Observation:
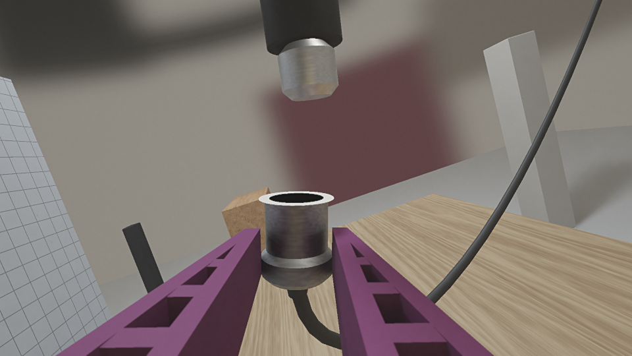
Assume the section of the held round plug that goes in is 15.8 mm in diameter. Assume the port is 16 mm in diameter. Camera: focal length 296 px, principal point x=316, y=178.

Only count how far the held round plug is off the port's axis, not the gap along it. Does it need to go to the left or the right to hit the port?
left
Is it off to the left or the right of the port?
right
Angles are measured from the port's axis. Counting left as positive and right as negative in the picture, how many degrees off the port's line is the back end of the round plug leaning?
7.4°
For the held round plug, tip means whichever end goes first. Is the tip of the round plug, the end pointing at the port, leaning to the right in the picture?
Yes
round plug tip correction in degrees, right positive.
-7.4
